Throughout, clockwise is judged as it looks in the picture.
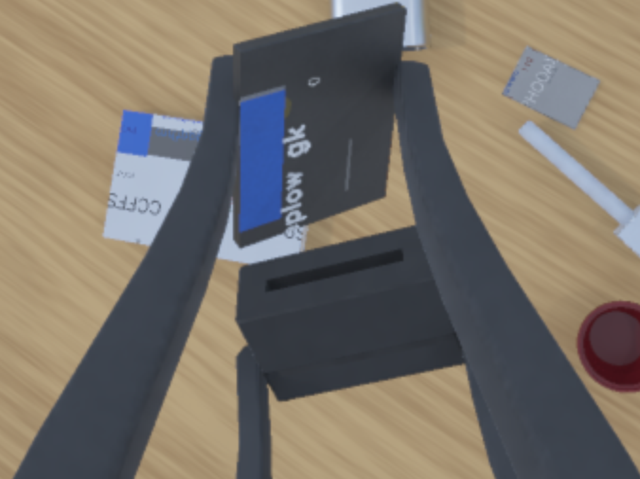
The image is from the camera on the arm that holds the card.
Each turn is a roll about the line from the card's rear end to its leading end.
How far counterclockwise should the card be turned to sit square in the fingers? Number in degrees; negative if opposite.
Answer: -29.8
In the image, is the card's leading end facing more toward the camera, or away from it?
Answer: Away
